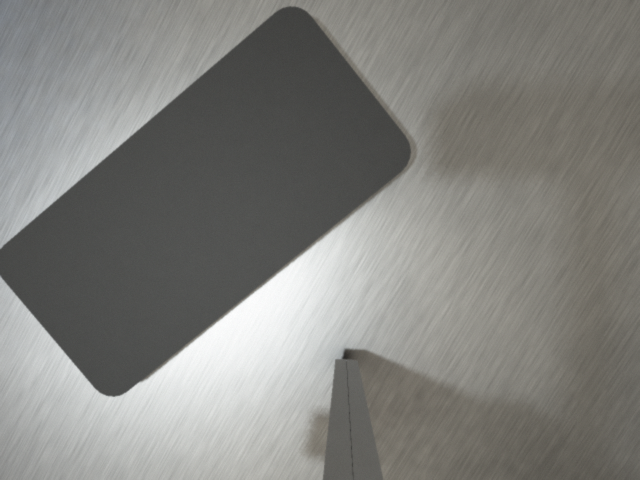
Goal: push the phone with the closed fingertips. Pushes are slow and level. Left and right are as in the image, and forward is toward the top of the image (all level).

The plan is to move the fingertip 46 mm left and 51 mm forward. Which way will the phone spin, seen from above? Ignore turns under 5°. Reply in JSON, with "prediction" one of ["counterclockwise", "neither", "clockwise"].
{"prediction": "neither"}

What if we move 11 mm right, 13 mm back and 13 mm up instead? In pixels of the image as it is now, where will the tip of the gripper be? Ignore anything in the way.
(376, 418)
